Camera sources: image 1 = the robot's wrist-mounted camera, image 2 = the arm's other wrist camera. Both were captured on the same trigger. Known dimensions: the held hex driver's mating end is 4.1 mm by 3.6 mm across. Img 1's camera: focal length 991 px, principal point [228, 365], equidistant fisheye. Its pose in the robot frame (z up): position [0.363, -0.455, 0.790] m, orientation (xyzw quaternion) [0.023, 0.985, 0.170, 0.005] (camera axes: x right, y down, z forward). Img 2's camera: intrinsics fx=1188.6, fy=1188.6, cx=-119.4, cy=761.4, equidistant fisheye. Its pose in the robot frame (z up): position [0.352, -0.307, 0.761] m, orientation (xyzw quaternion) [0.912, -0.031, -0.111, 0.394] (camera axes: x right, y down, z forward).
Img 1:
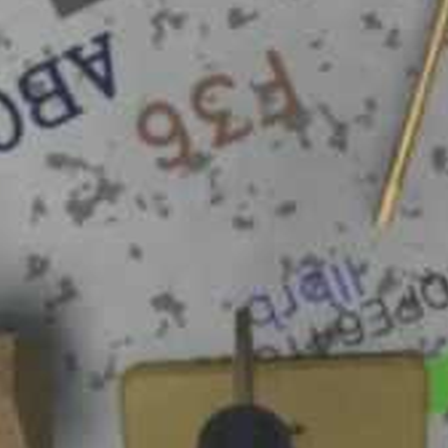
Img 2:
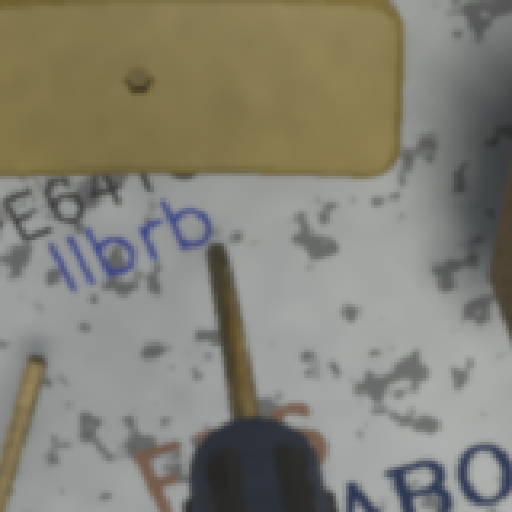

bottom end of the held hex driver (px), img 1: [243, 313]
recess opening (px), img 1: [296, 428]
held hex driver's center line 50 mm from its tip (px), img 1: [244, 392]
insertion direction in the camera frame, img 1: [0.00, -0.33, 0.94]
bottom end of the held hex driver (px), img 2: [216, 252]
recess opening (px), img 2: [138, 81]
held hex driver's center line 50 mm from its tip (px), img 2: [240, 381]
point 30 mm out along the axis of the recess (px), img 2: [140, 131]
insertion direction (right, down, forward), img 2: [0.18, -0.73, 0.66]
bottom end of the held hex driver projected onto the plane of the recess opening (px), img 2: [216, 249]
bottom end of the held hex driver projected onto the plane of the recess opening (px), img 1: [243, 312]
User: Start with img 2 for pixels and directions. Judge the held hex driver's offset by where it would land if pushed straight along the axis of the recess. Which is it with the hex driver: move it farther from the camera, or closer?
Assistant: Move it closer to the camera, 31.8 mm.
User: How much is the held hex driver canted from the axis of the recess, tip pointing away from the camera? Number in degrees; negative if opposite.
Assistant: 1
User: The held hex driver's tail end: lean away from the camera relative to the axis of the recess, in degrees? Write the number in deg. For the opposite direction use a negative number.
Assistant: -1
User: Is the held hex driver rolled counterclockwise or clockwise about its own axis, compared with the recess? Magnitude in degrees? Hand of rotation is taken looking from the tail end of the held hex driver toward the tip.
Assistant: Hard to tell from this view: somewhere between 20 degrees clockwise and 12 degrees counterclockwise. I'd look again from closer, or from another side.
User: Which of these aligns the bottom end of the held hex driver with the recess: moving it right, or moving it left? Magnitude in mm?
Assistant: left, 9.6 mm
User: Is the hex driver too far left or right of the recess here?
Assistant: right
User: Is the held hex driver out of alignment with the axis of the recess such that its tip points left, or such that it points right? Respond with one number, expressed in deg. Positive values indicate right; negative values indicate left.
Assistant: -1
